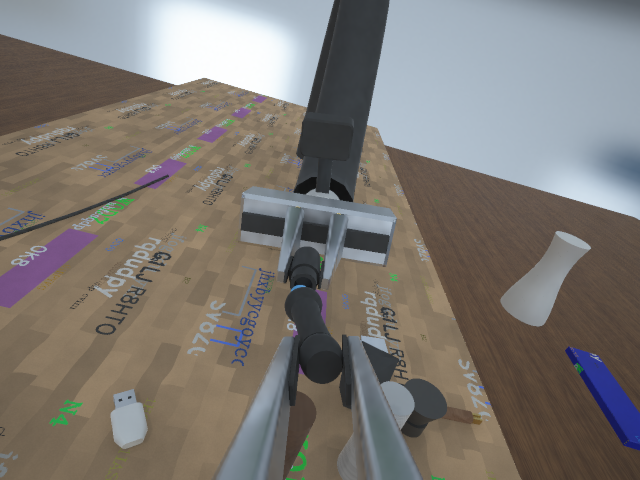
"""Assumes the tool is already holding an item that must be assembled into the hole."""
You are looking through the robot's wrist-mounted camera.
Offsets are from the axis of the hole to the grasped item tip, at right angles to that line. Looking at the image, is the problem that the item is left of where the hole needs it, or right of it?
It's left of it.
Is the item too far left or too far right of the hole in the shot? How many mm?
Left, 1 mm
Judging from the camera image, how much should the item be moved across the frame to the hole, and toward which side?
1 mm toward the right
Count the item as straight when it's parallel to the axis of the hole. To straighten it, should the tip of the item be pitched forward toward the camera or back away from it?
The tip should be pitched forward toward the camera.
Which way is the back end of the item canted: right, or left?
It's canted right.
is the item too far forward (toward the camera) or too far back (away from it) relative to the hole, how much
too far forward, 3 mm
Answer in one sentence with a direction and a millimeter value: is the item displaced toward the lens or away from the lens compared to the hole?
It is displaced 3 mm toward the lens.
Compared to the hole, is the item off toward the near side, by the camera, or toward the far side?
Toward the near side, 3 mm.
